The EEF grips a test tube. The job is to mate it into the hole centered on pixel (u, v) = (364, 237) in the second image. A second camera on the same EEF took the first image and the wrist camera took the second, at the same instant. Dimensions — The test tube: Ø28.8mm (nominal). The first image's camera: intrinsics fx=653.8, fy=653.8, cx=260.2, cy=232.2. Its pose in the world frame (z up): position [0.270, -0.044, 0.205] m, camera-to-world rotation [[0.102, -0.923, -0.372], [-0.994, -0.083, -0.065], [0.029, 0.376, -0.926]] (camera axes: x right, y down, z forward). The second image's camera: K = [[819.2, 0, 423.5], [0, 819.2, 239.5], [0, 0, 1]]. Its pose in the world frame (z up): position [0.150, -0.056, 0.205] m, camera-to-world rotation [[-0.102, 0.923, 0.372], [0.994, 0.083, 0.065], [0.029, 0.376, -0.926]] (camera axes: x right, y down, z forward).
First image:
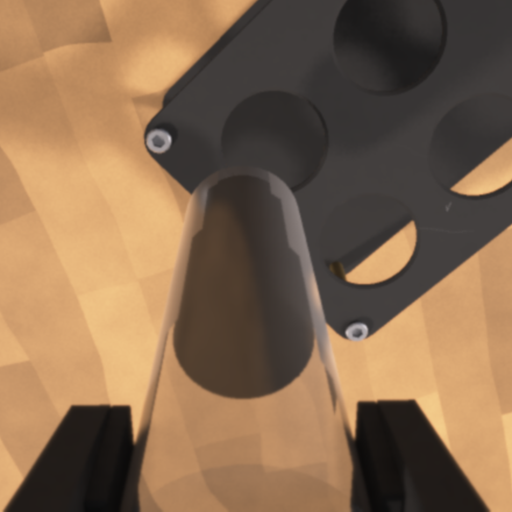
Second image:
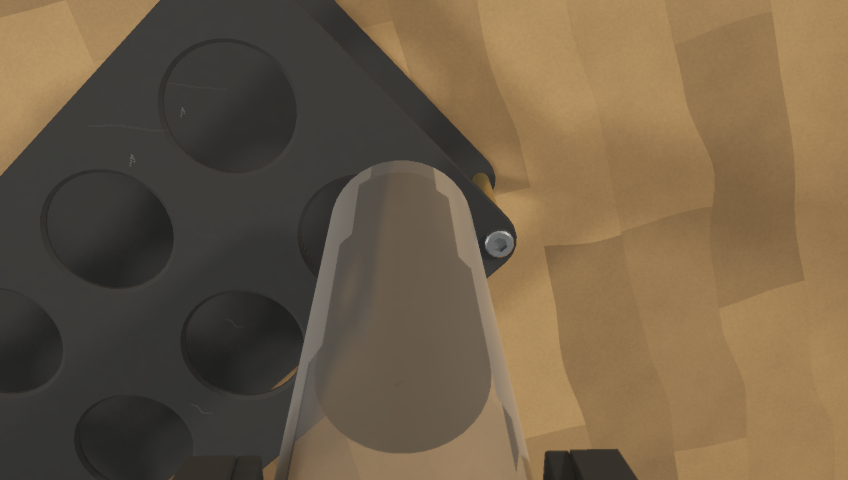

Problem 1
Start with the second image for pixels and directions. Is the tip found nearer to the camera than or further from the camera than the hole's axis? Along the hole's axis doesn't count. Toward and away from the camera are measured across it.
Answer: Nearer
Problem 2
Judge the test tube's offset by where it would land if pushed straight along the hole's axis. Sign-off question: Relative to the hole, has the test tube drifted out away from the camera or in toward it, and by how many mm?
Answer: In toward the camera, 13 mm
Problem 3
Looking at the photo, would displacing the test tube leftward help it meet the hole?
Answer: Yes
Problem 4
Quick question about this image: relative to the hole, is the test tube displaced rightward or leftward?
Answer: It's displaced rightward.
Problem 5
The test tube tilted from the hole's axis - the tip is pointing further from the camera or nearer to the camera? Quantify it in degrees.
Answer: 0 deg
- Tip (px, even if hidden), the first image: [242, 218]
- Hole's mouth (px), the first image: [273, 143]
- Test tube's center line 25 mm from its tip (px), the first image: [243, 259]
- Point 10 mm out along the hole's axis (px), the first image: [275, 153]
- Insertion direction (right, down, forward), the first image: [-0.03, -0.38, 0.93]
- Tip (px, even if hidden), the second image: [401, 226]
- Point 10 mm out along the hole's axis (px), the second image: [362, 253]
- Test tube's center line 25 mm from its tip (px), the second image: [402, 278]
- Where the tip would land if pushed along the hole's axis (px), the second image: [401, 186]
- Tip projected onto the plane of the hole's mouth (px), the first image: [242, 186]
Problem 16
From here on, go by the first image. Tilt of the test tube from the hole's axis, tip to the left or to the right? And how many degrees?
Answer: 0 deg
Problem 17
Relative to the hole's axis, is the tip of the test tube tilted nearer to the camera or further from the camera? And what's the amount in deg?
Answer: 0 deg
